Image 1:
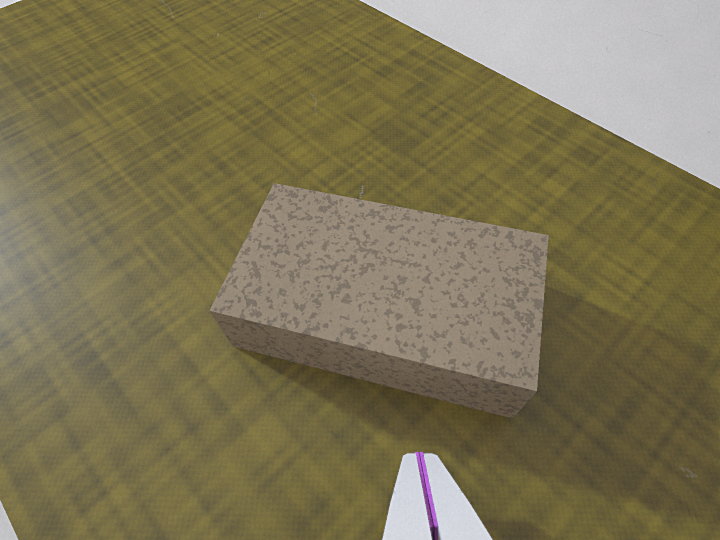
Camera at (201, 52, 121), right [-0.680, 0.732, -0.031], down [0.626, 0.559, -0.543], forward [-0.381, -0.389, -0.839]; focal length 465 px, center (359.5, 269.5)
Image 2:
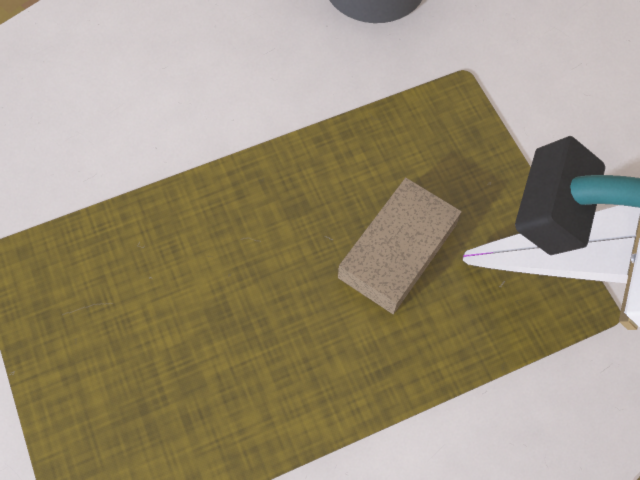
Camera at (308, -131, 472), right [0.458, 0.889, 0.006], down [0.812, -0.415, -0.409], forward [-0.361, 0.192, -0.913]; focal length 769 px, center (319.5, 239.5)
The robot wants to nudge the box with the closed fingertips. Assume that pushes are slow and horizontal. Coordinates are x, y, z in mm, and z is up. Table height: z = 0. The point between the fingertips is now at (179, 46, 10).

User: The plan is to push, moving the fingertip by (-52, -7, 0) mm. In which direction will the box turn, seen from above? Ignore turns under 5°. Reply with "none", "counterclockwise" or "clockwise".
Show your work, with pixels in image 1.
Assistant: The push goes from (419, 460) to (518, 291).
In image 1, it goes mostly up.
The center of mass is at (384, 292).
The push's line passes right of the center of mass.
Pushing up, right of the center of mass, turns it counterclockwise.
Answer: counterclockwise
